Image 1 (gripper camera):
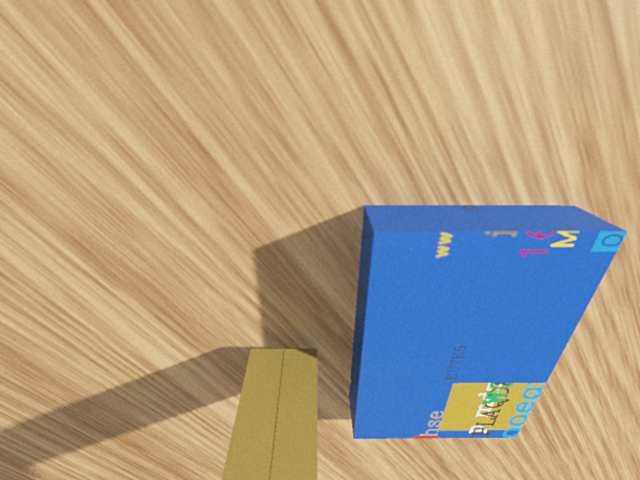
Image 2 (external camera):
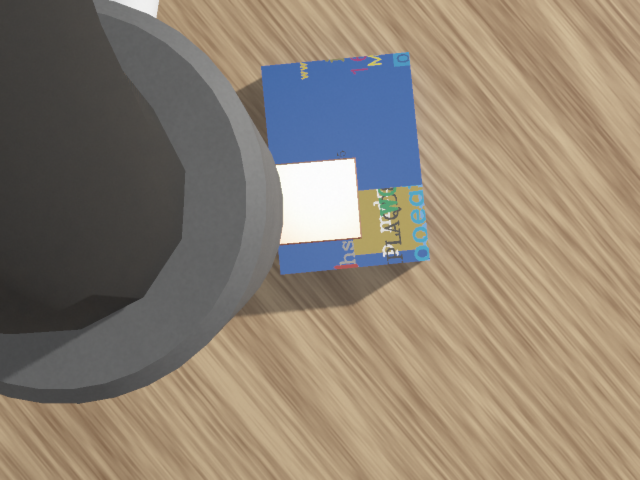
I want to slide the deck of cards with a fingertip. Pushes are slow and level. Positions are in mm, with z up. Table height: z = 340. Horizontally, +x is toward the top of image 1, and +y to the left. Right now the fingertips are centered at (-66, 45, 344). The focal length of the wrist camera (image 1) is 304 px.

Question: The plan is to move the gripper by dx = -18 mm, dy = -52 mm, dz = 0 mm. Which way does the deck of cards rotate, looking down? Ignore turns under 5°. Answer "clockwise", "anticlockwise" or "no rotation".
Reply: anticlockwise

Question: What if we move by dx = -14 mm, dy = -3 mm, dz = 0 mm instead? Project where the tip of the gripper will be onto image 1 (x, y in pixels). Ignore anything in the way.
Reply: (295, 387)

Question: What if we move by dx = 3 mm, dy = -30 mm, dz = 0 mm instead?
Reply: (367, 356)

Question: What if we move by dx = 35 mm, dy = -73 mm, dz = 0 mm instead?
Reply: (515, 281)
